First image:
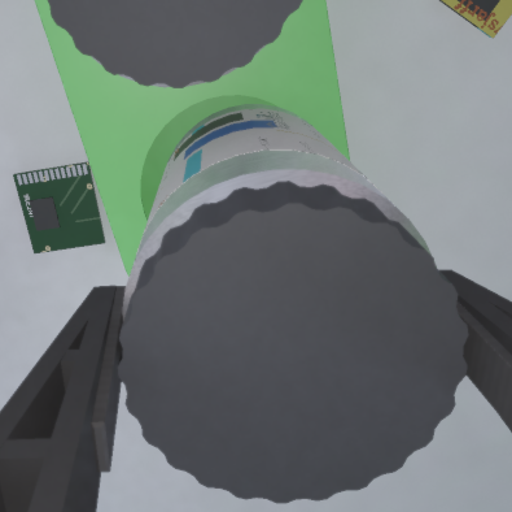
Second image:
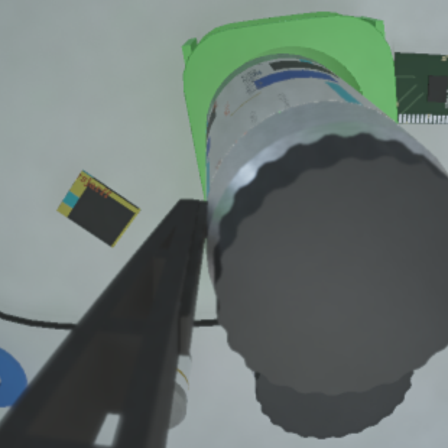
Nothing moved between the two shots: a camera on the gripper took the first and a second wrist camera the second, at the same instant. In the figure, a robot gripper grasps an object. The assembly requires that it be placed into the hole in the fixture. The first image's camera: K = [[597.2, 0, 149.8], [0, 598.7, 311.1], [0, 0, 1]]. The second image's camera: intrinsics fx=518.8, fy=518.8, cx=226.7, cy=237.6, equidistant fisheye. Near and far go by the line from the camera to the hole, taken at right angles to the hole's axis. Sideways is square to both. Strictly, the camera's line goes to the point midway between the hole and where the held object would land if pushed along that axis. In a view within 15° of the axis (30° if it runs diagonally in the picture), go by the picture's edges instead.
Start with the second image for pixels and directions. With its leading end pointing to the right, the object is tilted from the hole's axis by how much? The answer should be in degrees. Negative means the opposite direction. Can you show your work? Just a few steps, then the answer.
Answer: Leading end at [280, 126]
50 mm back along its center line: [307, 182]
If it were straight, that would be at [297, 177]
The difference has a component of 10.3 px to the right
At about 3.99 px/mm, that's 10.3 / 3.99 = 2.6 mm
Its tail end leans asin(2.6 / 50) = 3° that way, so its leading end points to the left
Answer: -3

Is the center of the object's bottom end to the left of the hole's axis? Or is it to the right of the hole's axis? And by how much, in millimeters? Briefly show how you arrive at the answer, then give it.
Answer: Leading end at [280, 126], hole at [292, 121]
Gap along the axis ≈ 7.9 mm
Pushed straight in, it lands at [279, 120]
Its miss has a component of 13.9 px to the left
Scale that way ≈ 2.83 px/mm
Offset = 13.9 / 2.83 = 4.9 mm
Answer: left, 4.9 mm

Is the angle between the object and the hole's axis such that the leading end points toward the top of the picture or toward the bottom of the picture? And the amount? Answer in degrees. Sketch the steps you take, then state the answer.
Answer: Leading end at [280, 126]
50 mm back along its center line: [307, 182]
If it were straight, that would be at [297, 177]
The difference has a component of 4.5 px toward the bottom of the picture
At about 3.79 px/mm, that's 4.5 / 3.79 = 1.2 mm
Its tail end leans asin(1.2 / 50) = 1° that way, so its leading end points toward the top of the picture
Answer: up, 1°

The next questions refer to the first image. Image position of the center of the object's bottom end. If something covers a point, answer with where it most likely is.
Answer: [248, 195]

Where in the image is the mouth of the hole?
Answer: [229, 189]

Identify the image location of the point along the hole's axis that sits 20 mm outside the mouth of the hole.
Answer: [235, 208]

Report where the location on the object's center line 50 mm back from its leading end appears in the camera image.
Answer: [261, 253]

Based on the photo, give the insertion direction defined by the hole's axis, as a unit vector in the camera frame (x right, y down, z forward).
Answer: [0.04, -0.44, 0.90]

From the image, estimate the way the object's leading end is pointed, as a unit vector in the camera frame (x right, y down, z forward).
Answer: [0.09, -0.43, 0.90]

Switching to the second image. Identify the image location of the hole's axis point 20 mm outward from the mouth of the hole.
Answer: [299, 137]

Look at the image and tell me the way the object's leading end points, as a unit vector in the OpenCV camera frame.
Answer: [-0.04, -0.47, 0.88]

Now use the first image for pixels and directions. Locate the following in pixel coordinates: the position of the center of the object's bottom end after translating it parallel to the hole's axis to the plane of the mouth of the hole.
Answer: [245, 187]
